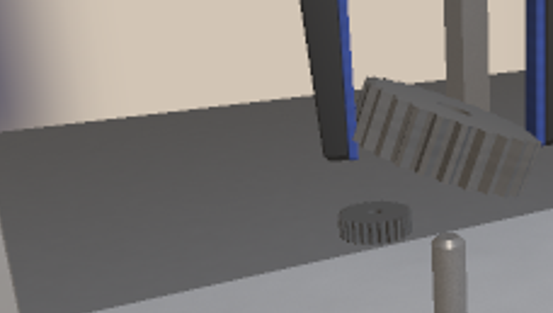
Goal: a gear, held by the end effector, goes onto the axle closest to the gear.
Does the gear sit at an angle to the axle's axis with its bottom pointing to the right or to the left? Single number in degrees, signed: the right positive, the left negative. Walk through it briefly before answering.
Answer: Bottom at [436, 161]
10 mm back along its center line: [457, 101]
If it were straight, that would be at [434, 98]
The difference has a component of 23.3 px to the right
At about 6.44 px/mm, that's 23.3 / 6.44 = 3.6 mm
Its top leans asin(3.6 / 10) = 21° that way, so its bottom points to the left
Answer: -21
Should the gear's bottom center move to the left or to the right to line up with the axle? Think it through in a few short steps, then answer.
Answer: Bottom at [436, 161], axle at [448, 236]
Gap along the axis ≈ 12.6 mm
Pushed straight on, it lands at [439, 235]
Its miss has a component of 8.6 px to the left
Scale that way ≈ 6.15 px/mm
Offset = 8.6 / 6.15 = 1.4 mm
Answer: Right
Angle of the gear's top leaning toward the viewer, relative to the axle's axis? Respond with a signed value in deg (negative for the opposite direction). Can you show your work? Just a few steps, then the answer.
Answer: If it were straight, the gear would be seen about 75° from end-on
It's seen about 79° from end-on
Its top leans 79 - 75 = 4° away from the viewer, so its bottom points toward the viewer
Answer: -4
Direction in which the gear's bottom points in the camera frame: [-0.34, 0.92, 0.20]
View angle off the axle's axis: 70°
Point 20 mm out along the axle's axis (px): [443, 115]
